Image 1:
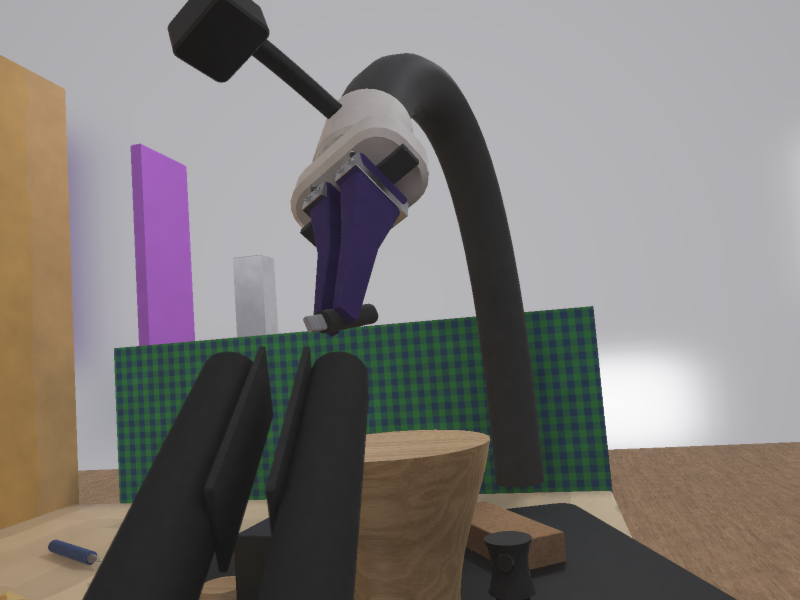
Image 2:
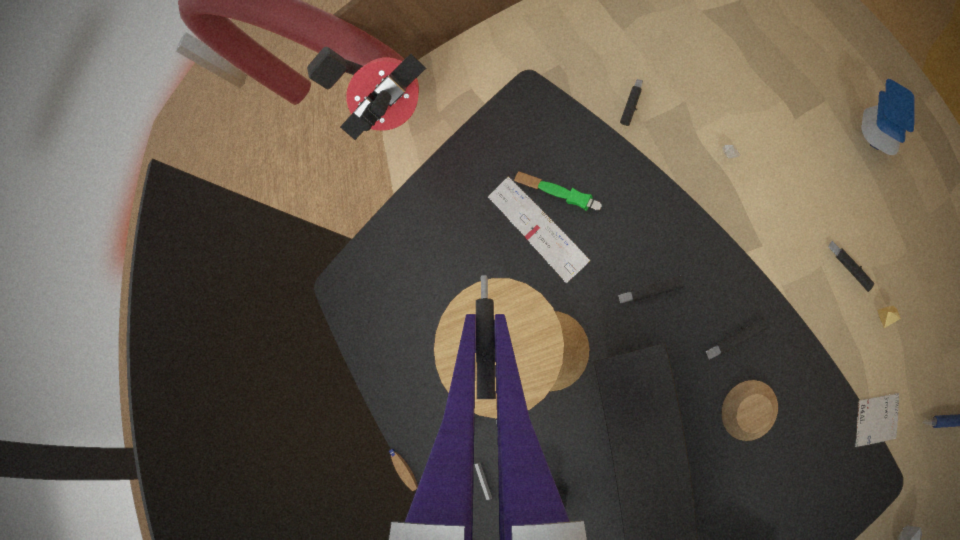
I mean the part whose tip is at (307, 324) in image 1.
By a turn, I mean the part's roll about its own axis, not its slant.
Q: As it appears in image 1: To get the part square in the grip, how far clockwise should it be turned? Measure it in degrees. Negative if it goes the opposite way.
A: -6
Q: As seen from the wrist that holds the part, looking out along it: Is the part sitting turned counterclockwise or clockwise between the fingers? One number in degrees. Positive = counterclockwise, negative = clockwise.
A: 6
